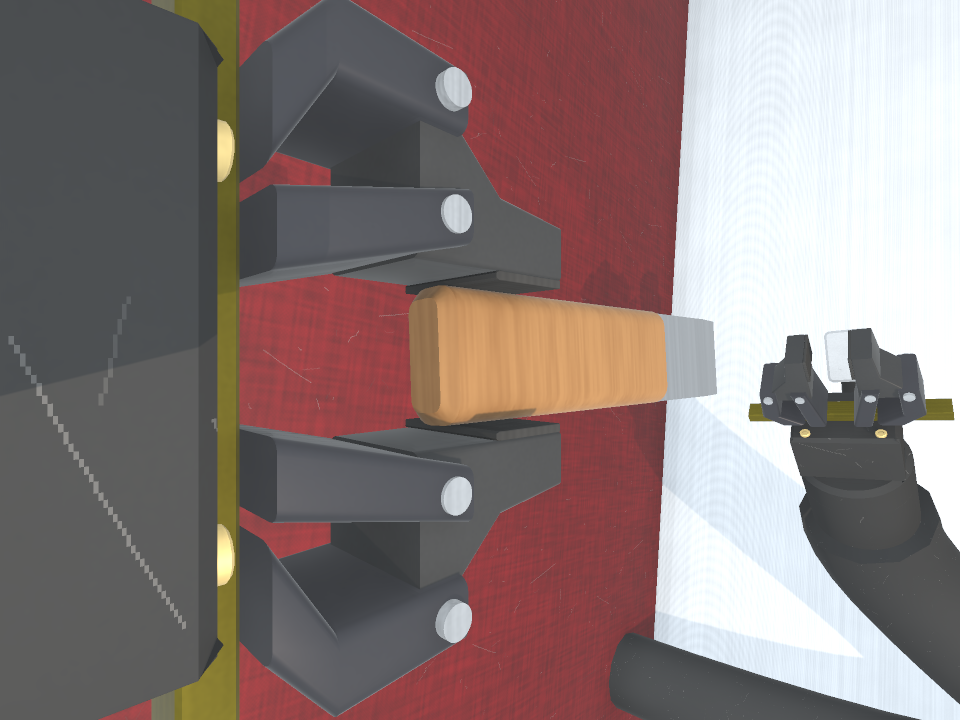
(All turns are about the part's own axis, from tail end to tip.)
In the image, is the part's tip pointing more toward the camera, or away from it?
Away

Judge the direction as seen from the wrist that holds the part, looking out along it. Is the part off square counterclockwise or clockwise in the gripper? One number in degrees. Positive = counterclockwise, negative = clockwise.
3
